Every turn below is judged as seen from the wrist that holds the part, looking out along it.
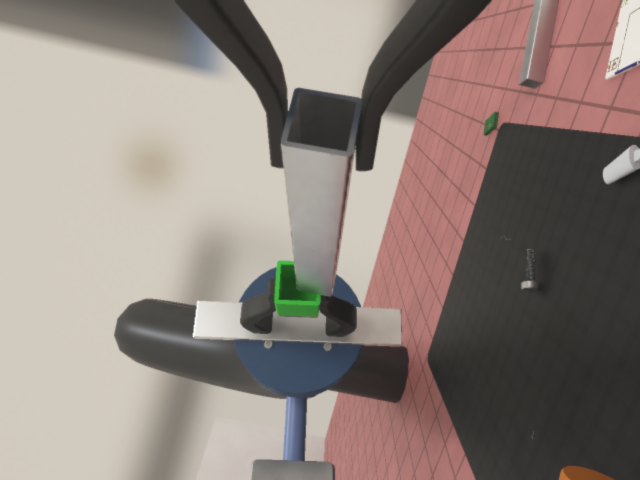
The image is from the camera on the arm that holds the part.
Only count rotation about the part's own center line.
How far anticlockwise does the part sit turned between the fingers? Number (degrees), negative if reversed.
-9

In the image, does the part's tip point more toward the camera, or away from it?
Away

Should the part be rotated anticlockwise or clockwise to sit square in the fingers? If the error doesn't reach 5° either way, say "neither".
Anticlockwise
